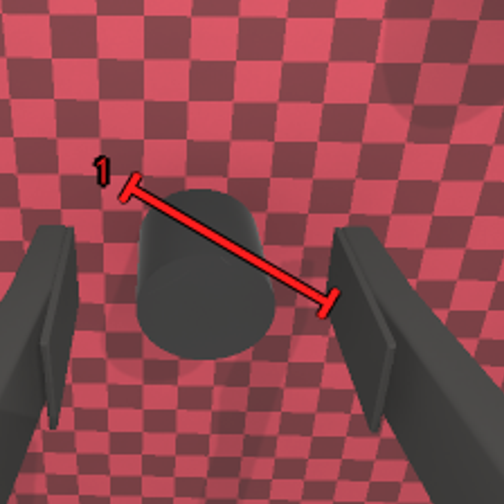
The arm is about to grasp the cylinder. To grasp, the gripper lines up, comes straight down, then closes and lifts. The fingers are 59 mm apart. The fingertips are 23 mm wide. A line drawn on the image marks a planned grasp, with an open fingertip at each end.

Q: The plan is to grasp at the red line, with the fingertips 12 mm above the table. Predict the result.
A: It's held firmly, and lifts cleanly.
